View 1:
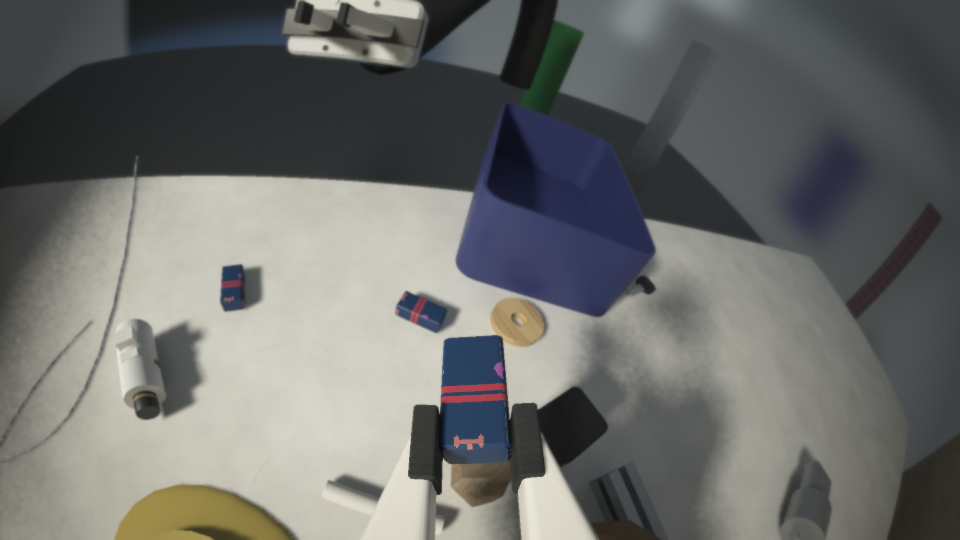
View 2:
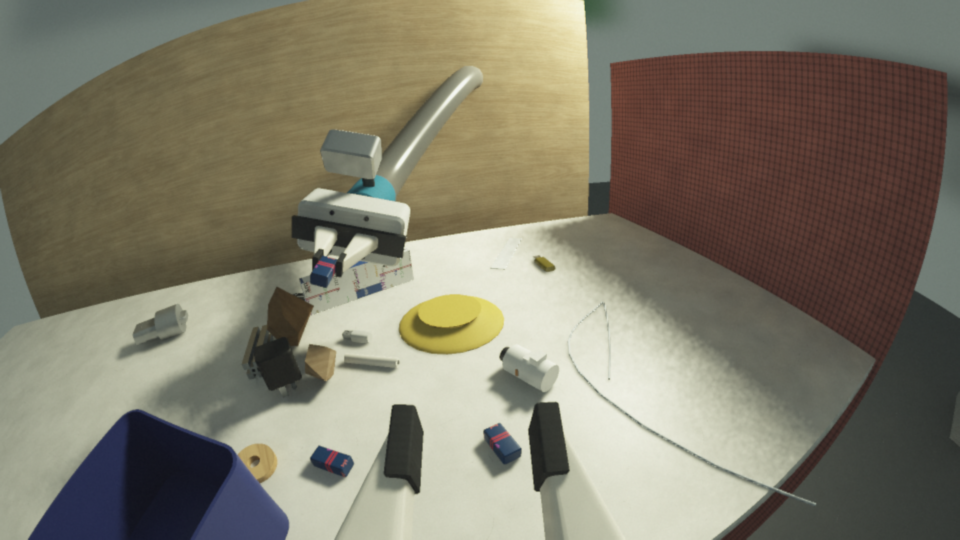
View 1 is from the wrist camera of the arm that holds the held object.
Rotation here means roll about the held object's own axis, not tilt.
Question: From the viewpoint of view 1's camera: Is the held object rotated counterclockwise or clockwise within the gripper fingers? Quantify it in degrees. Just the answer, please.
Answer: Counterclockwise, 4°
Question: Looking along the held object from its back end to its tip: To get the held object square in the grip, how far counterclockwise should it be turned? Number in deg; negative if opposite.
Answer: -4
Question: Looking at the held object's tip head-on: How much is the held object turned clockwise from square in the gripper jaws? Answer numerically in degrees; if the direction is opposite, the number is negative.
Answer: 4
